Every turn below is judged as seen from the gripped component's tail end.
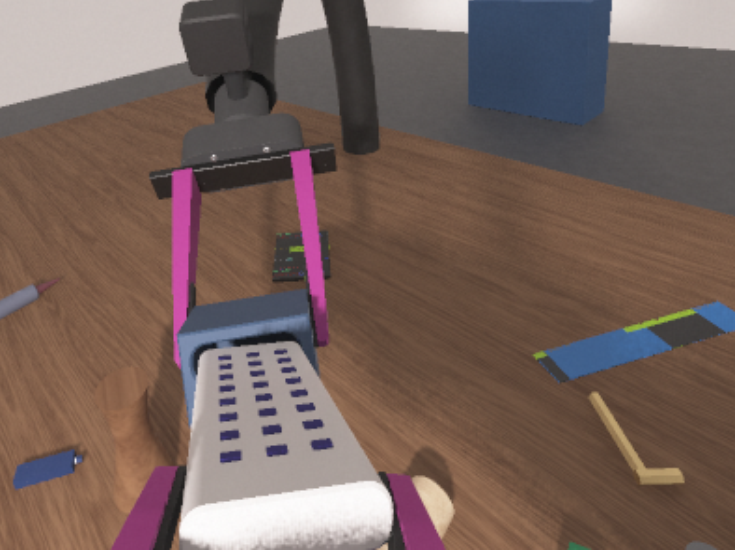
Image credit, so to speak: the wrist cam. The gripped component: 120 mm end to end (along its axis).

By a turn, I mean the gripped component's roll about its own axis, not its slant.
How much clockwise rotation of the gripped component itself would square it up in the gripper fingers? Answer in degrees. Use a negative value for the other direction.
6
